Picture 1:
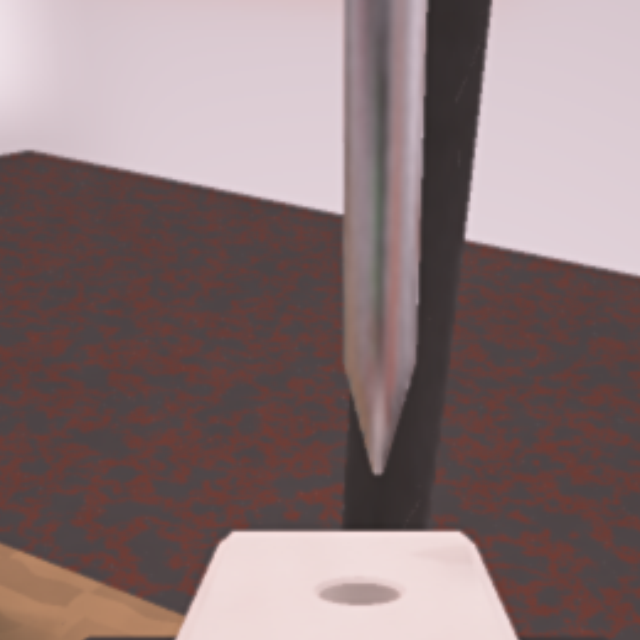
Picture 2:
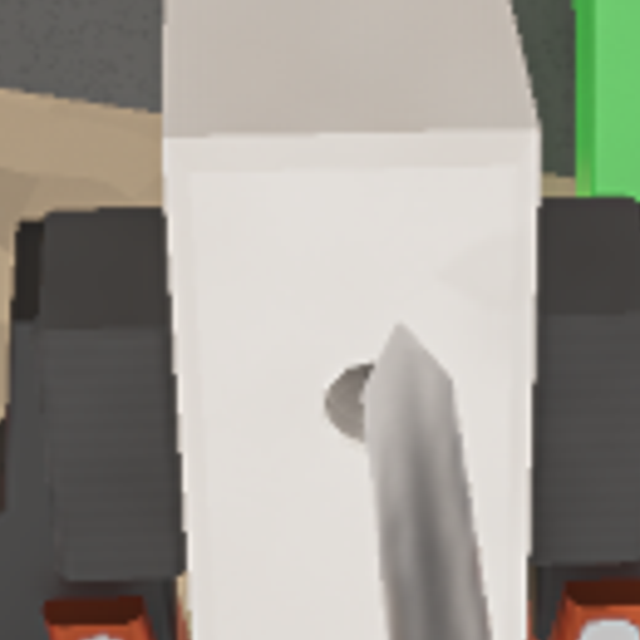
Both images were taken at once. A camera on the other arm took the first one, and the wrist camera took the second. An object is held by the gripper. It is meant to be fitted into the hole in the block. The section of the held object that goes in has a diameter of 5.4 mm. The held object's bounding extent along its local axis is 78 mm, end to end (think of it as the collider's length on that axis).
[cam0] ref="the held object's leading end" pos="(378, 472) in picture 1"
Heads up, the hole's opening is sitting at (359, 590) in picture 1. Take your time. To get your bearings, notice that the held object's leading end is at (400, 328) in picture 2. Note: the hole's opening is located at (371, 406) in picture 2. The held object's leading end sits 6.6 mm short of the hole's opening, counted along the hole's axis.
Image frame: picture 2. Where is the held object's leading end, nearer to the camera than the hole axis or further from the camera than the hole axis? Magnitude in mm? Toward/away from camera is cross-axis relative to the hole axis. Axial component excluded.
nearer, 9.0 mm
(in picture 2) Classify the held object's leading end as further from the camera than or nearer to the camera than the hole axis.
nearer
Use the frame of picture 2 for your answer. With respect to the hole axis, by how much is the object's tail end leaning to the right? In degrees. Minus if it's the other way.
0
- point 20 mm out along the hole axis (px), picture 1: (361, 285)
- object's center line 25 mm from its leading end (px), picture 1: (383, 91)
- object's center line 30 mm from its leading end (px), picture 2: (435, 611)
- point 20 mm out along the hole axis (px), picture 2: (389, 580)
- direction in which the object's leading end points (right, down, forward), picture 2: [-0.09, -0.61, 0.79]
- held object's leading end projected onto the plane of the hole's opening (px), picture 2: (394, 277)
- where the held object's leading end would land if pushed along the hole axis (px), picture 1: (376, 554)
